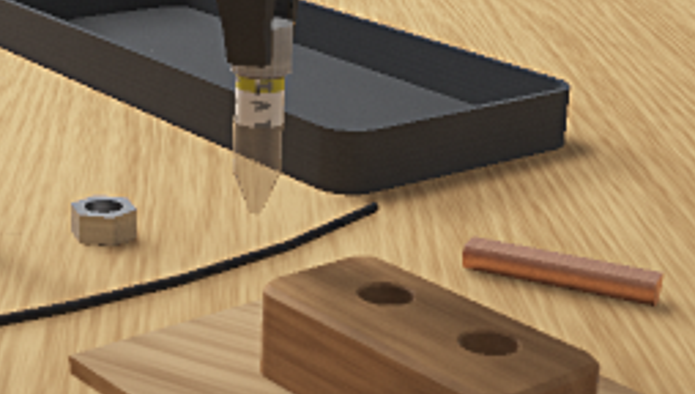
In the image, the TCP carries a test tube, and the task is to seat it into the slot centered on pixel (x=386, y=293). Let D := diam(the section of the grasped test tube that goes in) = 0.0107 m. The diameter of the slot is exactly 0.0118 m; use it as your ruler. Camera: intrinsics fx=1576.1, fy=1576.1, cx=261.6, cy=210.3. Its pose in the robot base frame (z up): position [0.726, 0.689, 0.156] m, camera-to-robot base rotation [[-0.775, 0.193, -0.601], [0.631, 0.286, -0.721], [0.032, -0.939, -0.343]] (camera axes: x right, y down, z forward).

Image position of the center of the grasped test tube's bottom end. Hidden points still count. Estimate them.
(254, 212)
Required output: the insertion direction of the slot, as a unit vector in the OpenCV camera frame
[-0.03, 0.94, 0.34]
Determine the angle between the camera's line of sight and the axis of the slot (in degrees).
67°
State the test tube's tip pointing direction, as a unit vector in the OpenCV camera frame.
[-0.04, 0.95, 0.30]
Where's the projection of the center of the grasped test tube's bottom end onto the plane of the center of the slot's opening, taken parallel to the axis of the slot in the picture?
(253, 243)
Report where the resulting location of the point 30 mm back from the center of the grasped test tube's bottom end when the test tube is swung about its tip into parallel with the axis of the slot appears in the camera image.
(259, 84)
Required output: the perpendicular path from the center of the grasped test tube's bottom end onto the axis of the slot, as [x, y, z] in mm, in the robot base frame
[-5.0, 38.7, 0.0]
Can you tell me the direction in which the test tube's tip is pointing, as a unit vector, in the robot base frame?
[0.03, 0.03, -1.00]
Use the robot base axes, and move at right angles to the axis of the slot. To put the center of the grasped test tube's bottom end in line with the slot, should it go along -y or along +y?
+y
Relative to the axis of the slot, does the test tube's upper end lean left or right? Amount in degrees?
0°
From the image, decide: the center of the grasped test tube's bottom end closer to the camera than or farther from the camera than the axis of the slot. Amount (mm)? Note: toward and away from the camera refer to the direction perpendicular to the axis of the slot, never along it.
Farther, 25.3 mm
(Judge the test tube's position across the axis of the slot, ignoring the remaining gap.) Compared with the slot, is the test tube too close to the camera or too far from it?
Too far
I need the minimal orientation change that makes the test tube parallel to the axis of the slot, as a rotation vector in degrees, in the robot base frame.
[-2, 2, 0]
